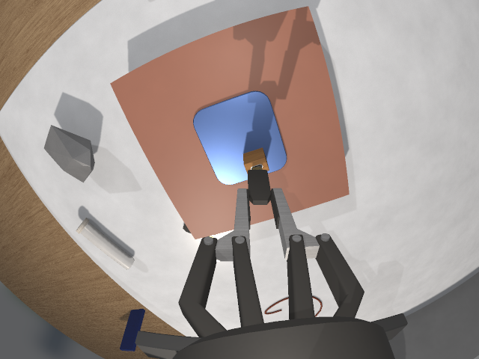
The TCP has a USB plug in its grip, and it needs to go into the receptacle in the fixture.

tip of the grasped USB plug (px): (257, 168)
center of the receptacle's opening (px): (256, 167)
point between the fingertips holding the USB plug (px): (259, 194)
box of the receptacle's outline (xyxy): [251, 164, 262, 170]
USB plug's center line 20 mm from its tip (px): (258, 182)
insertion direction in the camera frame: [-0.01, -0.49, 0.87]
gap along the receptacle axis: 1 mm
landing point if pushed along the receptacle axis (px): (256, 167)
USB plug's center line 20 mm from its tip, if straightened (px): (259, 180)
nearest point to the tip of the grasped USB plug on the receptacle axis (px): (256, 168)
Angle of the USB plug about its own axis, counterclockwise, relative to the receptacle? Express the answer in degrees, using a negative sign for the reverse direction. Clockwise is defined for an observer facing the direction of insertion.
-19
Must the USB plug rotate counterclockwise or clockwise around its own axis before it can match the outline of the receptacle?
counterclockwise
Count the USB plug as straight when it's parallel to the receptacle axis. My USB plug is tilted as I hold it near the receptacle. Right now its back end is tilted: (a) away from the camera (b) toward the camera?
a
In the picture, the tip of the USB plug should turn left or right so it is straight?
left
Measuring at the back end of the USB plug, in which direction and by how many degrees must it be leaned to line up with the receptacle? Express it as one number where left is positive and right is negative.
-2°
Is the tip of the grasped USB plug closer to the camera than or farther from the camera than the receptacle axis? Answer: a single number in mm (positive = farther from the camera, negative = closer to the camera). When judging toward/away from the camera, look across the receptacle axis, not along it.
0
